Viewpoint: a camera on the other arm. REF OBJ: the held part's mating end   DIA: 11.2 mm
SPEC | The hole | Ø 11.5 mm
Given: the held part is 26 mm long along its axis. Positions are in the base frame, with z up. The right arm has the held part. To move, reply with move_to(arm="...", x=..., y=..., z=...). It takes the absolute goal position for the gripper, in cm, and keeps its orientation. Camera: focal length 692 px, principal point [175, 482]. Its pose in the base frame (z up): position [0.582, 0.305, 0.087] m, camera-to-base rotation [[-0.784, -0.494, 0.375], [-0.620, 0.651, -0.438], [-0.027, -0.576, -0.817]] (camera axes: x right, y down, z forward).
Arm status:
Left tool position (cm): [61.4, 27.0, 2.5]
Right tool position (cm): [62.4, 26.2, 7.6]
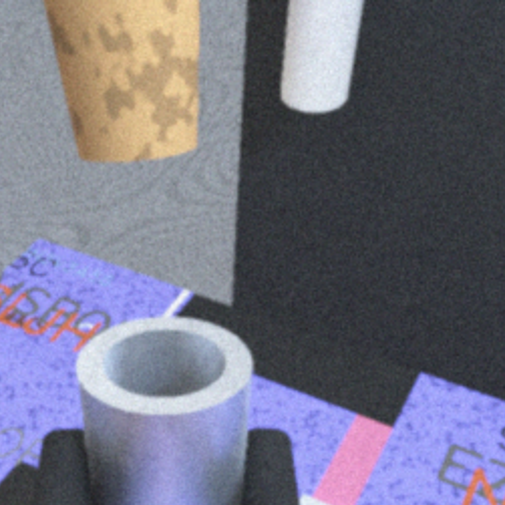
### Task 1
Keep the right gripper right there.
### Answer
move_to(arm="right", x=62.4, y=26.2, z=7.6)
